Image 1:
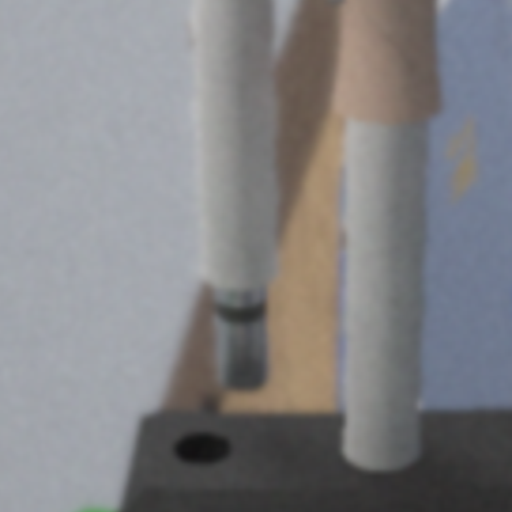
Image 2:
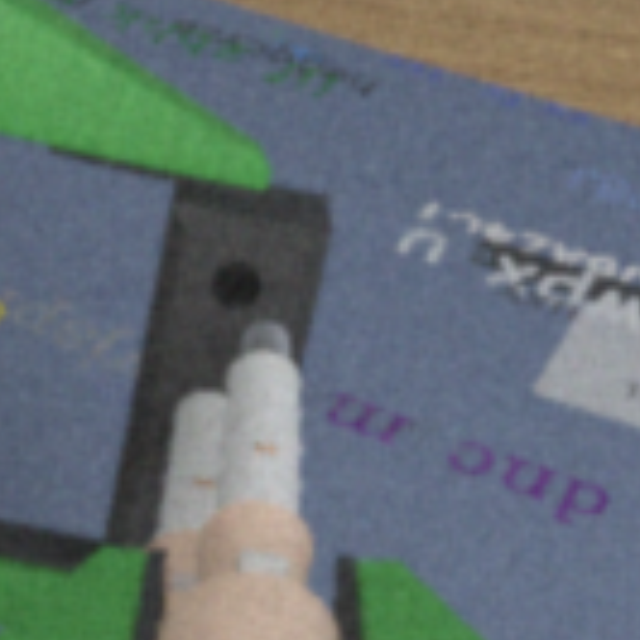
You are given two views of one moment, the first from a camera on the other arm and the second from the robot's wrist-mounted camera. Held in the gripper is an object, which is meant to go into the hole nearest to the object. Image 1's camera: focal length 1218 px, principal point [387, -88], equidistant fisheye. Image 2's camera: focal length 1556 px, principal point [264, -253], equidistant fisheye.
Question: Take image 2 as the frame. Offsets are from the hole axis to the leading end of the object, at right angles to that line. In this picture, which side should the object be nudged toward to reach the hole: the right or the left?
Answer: It should be nudged toward the left.

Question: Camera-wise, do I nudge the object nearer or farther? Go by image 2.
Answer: nearer

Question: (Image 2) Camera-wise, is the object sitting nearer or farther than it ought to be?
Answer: farther

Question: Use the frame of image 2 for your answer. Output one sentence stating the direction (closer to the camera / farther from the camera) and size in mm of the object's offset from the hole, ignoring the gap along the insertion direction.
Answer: The object is 4.1 mm farther from the camera.
